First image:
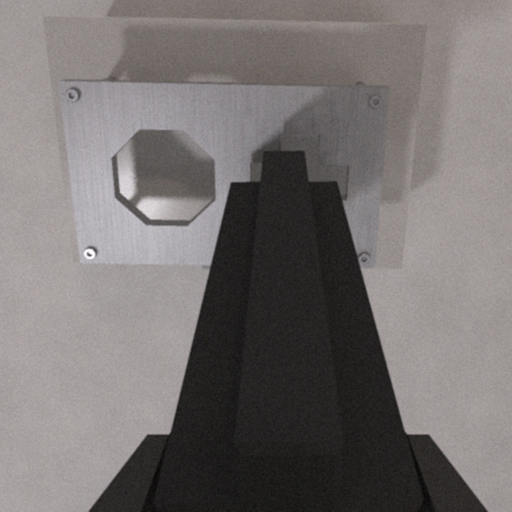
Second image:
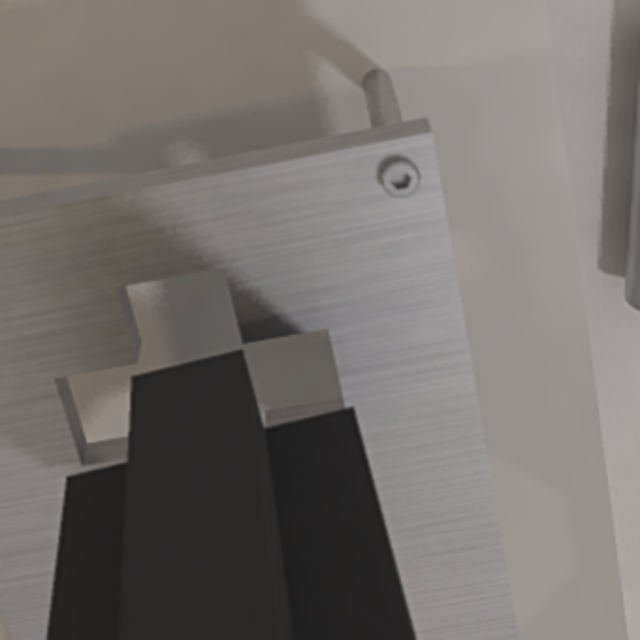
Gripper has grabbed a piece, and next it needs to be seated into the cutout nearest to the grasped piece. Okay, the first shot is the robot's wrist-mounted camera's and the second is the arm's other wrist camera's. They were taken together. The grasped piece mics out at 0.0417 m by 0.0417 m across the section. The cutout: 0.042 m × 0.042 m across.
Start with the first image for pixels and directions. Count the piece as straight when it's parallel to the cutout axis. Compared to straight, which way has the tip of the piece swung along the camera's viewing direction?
Toward the camera
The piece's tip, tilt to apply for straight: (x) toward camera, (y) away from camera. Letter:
y
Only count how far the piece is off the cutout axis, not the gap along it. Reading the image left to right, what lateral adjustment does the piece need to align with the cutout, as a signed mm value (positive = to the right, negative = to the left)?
+6.4 mm
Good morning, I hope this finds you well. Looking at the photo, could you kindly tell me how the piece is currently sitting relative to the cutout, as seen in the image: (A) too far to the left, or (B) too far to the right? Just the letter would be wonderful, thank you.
A
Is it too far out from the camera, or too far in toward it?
Too far out from the camera, 2.0 mm.
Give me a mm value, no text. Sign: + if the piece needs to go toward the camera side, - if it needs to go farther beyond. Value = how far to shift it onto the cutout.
2.0
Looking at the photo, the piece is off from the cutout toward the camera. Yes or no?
No
